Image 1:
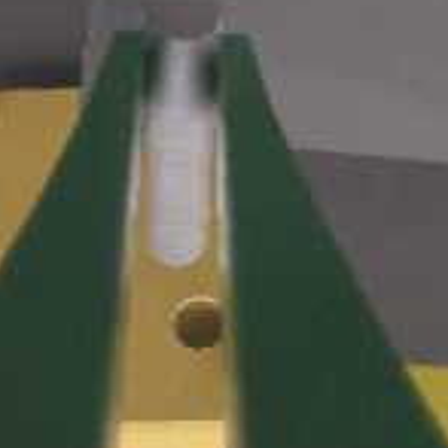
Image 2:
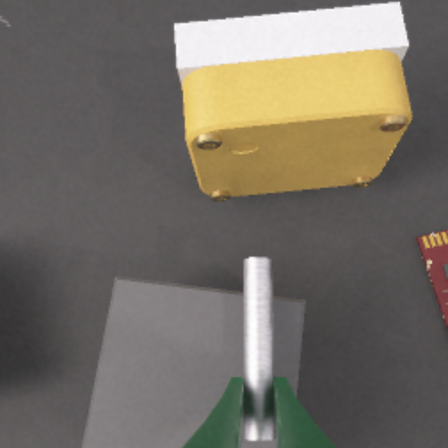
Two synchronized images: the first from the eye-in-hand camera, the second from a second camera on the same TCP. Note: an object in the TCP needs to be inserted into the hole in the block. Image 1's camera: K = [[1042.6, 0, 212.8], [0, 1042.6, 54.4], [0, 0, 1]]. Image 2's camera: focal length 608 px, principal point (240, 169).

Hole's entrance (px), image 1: (199, 322)
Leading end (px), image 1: (176, 239)
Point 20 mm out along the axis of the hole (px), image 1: (187, 246)
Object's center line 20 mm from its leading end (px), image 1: (179, 129)
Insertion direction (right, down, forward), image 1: [0.06, 0.64, 0.77]
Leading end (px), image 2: (258, 260)
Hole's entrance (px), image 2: (244, 148)
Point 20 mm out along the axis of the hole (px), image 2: (252, 228)
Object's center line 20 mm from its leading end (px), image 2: (258, 354)
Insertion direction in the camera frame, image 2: [-0.09, -0.94, 0.33]
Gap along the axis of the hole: 28 mm
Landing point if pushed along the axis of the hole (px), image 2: (245, 142)
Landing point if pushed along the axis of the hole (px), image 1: (196, 350)
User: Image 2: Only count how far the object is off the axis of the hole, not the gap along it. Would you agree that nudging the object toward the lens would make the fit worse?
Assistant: Yes
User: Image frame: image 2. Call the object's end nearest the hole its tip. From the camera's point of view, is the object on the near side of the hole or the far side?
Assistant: The near side.
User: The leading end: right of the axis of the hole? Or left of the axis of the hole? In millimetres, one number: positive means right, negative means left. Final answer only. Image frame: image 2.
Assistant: 0
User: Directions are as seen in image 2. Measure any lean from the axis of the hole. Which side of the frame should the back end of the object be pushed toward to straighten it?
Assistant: Right
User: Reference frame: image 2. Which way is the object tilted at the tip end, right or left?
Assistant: Right
